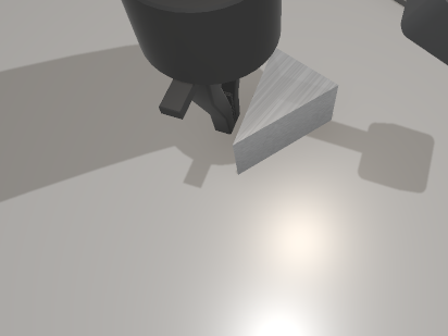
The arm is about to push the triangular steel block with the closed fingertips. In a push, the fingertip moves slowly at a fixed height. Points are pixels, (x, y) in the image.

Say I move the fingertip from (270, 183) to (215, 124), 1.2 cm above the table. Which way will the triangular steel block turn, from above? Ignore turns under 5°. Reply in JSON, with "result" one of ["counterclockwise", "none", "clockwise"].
{"result": "clockwise"}
